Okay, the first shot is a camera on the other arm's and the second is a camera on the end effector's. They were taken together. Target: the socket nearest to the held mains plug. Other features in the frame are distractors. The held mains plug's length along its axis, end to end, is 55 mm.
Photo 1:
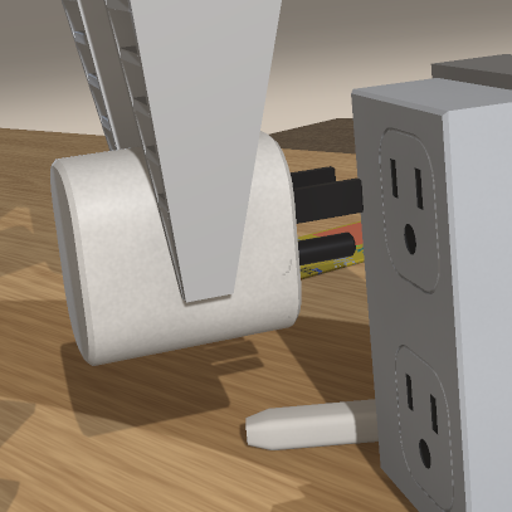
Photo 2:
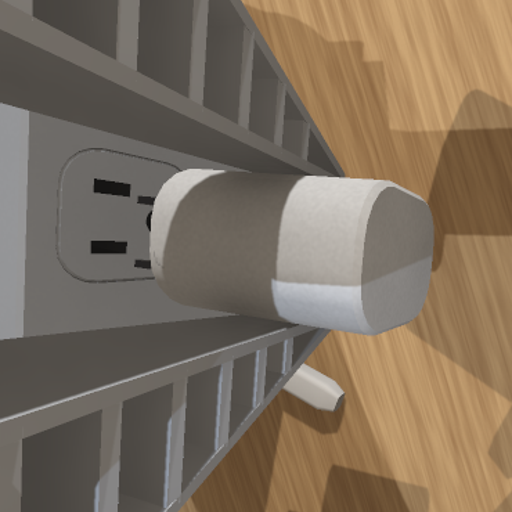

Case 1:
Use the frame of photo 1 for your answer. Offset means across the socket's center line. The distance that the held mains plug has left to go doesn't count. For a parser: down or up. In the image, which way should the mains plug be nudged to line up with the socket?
down

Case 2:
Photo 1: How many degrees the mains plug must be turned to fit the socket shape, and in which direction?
2° counterclockwise

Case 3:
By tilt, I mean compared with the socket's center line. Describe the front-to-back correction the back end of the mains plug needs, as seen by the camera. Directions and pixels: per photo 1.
Leaning away from the camera

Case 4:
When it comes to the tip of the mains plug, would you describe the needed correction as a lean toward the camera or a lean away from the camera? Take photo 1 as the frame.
Toward

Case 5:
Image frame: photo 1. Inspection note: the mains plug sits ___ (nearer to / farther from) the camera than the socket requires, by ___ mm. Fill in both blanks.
Farther from, 1.4 mm
